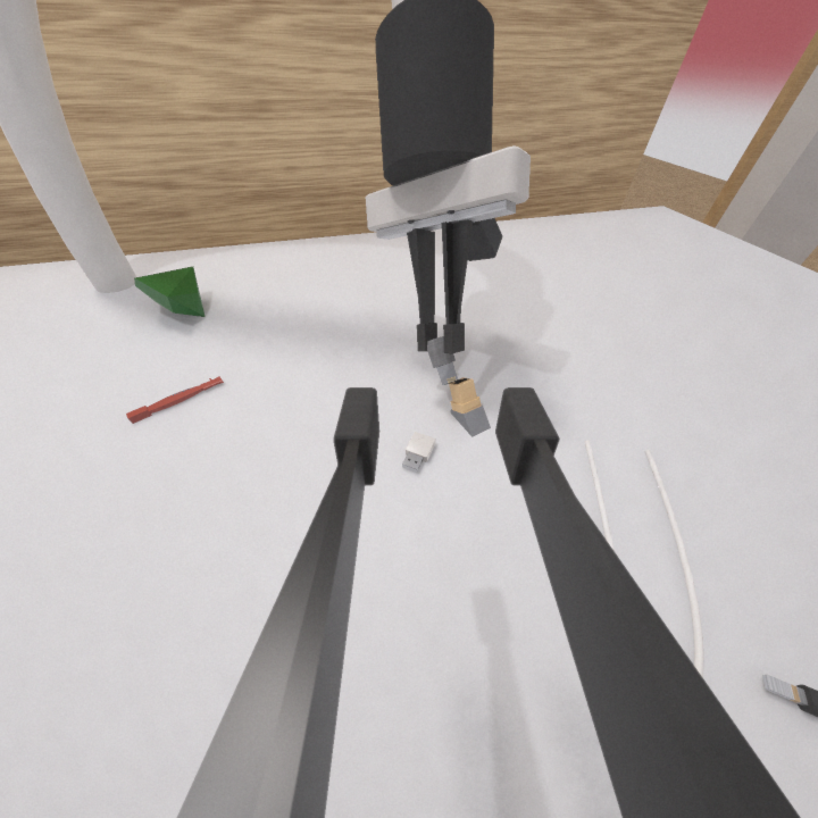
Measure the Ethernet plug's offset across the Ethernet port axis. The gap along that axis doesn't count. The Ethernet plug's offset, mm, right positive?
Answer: -8.4 mm

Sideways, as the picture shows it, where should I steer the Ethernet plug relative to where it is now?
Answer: Further right

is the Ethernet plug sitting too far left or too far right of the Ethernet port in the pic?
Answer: too far left

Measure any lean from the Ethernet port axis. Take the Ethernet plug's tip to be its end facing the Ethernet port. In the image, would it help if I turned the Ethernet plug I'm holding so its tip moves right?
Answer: No

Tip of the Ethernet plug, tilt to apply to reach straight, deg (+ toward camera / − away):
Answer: -11.4°

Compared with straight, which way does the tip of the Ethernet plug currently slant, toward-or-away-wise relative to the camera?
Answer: Toward the camera

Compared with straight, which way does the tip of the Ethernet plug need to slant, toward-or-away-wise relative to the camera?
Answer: Away from the camera
